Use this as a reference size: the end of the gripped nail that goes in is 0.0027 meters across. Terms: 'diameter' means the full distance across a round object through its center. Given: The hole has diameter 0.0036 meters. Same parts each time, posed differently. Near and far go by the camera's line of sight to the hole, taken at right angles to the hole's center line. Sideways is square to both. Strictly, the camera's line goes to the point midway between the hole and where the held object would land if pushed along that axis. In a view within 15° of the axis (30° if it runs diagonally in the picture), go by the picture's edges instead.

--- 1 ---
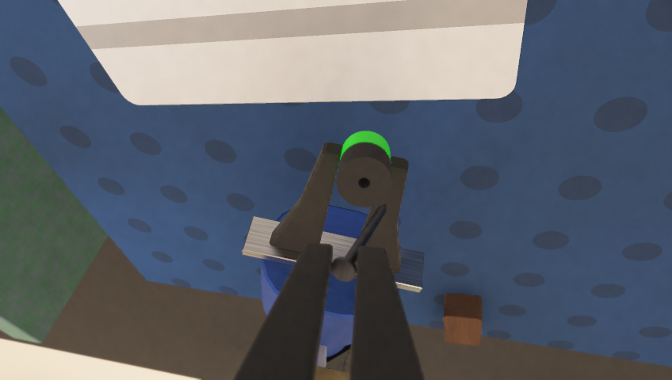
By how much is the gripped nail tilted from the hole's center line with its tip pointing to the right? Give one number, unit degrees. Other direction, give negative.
+17
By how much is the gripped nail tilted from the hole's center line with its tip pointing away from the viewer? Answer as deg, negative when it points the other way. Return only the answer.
+1
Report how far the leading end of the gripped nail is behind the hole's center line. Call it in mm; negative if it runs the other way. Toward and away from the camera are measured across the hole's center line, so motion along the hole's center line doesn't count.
+2.1
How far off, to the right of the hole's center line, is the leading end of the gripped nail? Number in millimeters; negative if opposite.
+6.3
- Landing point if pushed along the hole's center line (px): [384, 189]

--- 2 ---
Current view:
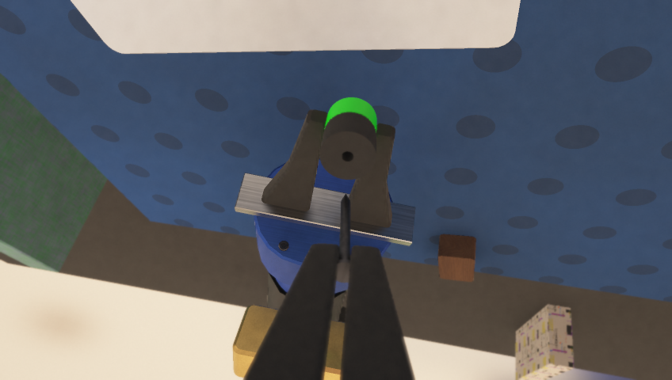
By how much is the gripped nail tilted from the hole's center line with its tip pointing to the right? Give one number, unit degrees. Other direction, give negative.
-3
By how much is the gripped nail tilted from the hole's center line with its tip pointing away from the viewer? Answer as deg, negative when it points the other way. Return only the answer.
+6
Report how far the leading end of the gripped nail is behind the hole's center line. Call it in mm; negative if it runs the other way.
+6.2
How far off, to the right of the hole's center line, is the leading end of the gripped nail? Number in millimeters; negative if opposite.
+0.7
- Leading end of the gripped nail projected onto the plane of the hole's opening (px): [348, 173]

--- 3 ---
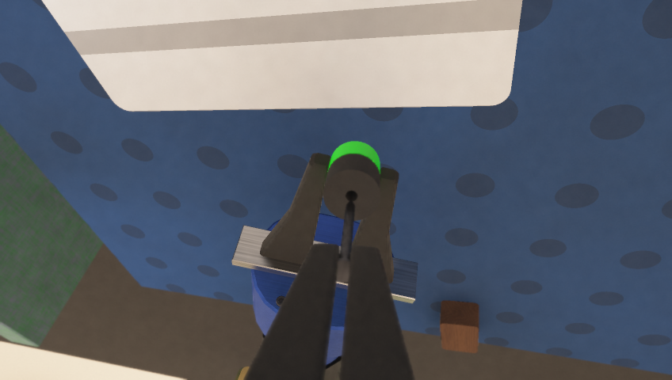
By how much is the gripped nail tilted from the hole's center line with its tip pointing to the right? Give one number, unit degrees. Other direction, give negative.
0
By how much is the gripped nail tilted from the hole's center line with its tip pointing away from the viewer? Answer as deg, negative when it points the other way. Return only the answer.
0
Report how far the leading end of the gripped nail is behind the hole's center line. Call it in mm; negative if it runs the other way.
0.0
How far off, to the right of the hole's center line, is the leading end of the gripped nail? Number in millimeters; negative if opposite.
0.0
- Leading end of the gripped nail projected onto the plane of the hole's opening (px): [351, 195]

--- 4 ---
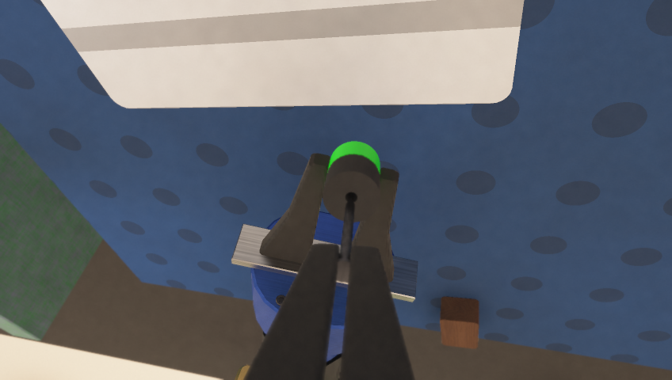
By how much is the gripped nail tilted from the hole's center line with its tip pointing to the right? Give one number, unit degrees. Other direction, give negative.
0
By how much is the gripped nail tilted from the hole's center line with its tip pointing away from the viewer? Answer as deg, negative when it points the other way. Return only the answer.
0
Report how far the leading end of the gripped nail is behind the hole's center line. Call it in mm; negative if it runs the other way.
-0.3
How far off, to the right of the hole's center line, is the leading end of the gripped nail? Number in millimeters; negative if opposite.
0.0
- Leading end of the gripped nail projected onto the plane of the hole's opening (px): [351, 196]

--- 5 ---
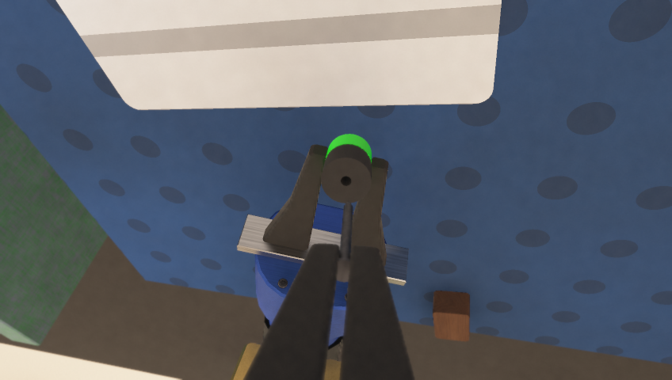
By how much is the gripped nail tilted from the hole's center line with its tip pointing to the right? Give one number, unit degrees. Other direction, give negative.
-1
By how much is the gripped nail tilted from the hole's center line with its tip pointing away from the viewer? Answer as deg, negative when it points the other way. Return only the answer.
+1
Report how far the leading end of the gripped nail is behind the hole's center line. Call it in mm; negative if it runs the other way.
-3.6
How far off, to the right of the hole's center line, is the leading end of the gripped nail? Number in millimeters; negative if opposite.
+1.6
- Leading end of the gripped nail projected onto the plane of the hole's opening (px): [351, 171]

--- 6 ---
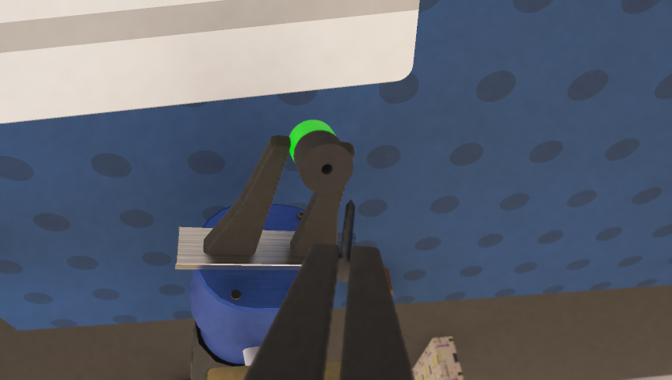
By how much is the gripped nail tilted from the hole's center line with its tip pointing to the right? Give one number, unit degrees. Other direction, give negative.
+17
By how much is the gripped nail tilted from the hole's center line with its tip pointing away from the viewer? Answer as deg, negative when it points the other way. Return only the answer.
+10
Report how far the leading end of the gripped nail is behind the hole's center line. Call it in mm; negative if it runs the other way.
+5.3
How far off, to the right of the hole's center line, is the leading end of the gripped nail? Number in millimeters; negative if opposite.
+1.5
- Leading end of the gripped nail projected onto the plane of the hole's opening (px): [338, 179]

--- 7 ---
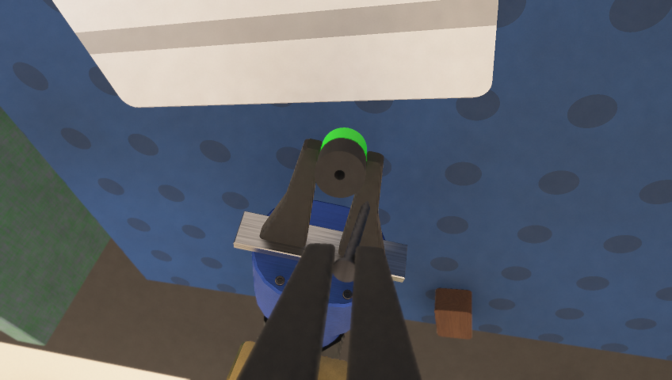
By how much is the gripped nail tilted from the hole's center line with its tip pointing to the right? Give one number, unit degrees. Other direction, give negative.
+7
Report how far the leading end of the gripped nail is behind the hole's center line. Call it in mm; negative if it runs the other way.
-1.4
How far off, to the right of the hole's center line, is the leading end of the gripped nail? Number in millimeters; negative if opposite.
+9.3
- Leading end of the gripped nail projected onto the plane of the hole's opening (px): [368, 174]

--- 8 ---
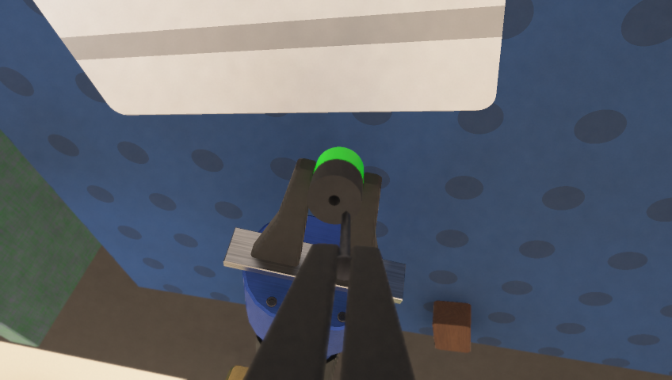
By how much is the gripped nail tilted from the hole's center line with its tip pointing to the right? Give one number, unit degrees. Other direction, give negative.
-2
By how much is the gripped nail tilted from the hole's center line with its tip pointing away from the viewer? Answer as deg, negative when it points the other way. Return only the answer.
+8
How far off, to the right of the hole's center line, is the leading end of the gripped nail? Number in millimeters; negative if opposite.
+4.0
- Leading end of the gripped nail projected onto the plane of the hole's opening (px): [347, 201]
